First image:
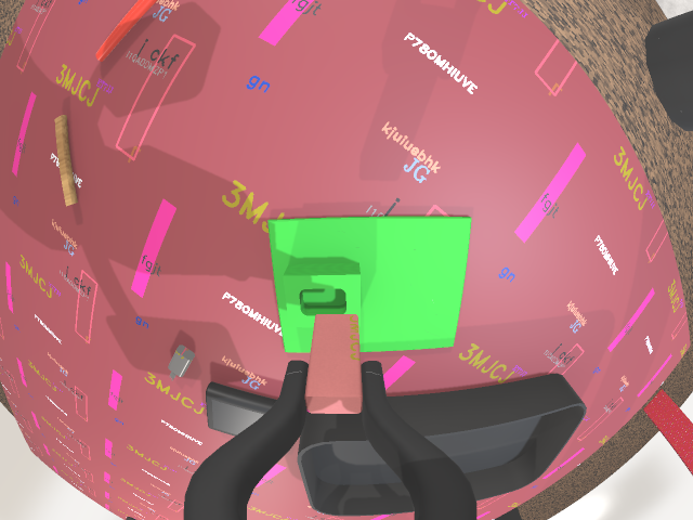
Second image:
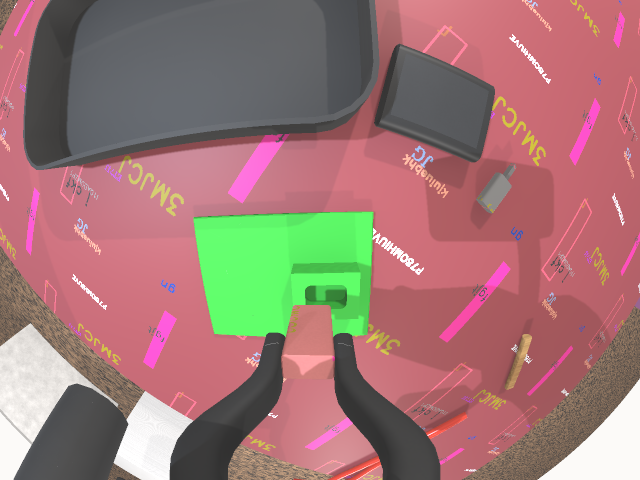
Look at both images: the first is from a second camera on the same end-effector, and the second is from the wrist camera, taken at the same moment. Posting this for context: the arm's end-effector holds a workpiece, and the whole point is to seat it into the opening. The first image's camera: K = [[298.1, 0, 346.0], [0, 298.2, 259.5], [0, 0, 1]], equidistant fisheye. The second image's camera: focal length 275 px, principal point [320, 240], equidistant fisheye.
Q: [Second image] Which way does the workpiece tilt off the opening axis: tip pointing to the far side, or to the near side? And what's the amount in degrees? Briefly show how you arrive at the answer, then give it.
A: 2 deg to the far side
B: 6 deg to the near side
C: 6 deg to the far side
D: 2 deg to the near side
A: If it were straight, the workpiece would be seen about 32° from end-on
It's seen about 26° from end-on
Its tail end leans 32 - 26 = 6° to the near side, so its tip points to the far side
=> C
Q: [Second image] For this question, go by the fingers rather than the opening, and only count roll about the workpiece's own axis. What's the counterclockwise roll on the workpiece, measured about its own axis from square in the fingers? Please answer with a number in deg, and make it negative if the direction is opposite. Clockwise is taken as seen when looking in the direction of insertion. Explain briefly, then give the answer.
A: Across its tip, its midline runs from [293, 314] to [329, 314]
Square in the fingers, that would run from [293, 314] to [329, 314]
So it's rolled about 0°
=> 0
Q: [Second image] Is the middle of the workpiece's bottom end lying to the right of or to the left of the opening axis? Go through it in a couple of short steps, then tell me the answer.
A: Tip at [311, 314], opening at [326, 297]
Gap along the axis ≈ 17.1 mm
Pushed straight in, it lands at [312, 297]
Its miss has a component of 13.3 px left
Scale that way ≈ 1.95 px/mm
Offset = 13.3 / 1.95 = 6.8 mm
=> Left
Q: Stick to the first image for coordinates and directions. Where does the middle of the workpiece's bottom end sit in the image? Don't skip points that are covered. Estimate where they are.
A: [336, 323]
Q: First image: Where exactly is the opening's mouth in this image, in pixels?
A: [322, 302]
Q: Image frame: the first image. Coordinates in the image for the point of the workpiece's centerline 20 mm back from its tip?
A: [335, 357]
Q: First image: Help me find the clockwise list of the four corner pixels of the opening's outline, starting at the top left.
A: [298, 289], [345, 288], [346, 315], [301, 315]
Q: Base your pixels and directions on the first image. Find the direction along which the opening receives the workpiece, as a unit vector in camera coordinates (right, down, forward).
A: [0.00, -0.35, 0.94]
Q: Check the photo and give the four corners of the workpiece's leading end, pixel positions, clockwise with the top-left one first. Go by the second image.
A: [293, 305], [329, 305], [329, 323], [294, 323]
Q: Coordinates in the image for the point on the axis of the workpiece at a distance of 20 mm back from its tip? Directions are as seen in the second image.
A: [310, 336]
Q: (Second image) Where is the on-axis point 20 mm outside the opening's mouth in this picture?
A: [326, 318]
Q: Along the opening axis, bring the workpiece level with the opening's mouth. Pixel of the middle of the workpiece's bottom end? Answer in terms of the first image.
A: [337, 303]
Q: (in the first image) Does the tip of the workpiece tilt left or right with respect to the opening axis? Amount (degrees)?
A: Left, 1 deg
